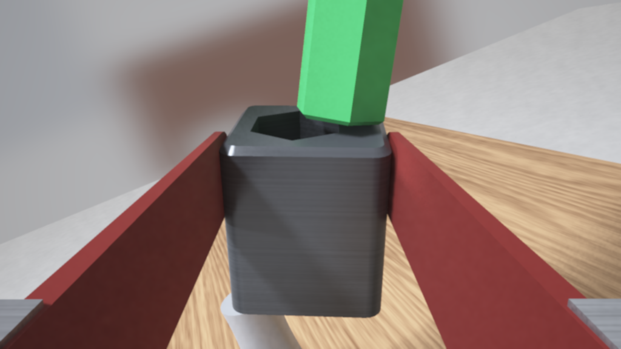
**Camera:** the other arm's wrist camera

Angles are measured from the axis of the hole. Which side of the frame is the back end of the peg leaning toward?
Right

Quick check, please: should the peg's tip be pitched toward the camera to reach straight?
No

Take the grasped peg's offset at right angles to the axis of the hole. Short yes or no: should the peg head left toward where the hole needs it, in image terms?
Yes

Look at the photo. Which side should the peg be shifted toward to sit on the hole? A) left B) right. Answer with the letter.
A

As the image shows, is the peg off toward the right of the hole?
Yes
